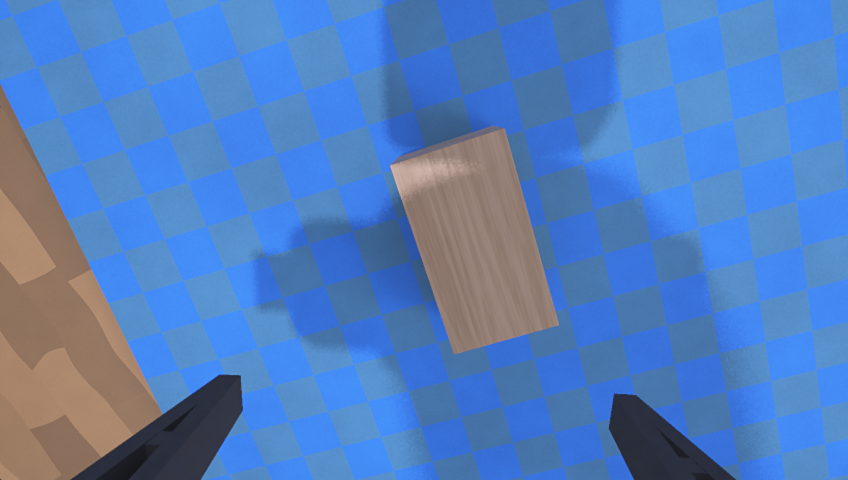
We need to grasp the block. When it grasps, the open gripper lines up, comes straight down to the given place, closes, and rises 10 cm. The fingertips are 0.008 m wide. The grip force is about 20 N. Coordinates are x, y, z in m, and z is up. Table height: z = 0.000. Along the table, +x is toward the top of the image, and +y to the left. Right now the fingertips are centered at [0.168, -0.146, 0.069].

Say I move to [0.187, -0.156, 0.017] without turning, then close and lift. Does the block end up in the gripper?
Yes

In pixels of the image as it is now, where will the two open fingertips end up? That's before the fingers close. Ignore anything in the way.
[337, 238] and [590, 249]
